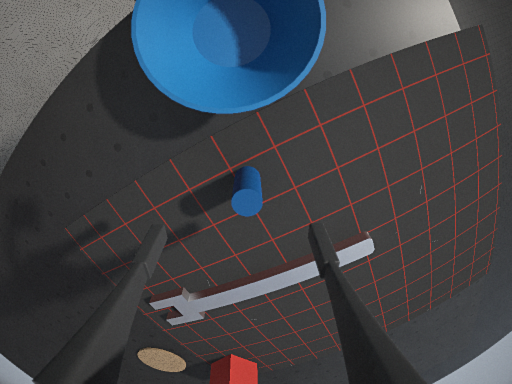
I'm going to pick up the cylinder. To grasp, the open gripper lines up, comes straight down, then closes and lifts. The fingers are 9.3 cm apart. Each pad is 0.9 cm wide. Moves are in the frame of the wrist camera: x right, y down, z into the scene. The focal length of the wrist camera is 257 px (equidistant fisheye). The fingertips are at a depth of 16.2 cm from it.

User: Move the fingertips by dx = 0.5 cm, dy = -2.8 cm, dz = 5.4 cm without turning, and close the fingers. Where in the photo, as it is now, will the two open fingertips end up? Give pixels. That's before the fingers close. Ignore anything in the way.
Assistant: (192, 190) and (301, 188)

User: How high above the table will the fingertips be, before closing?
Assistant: 2.5 cm

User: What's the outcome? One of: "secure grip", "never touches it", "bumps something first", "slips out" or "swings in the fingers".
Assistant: secure grip
